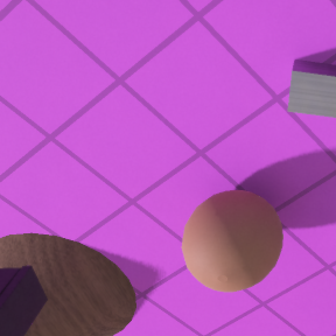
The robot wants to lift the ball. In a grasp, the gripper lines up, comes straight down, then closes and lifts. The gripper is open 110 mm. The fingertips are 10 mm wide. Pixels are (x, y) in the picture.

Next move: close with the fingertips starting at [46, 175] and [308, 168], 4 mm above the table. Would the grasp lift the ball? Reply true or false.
false
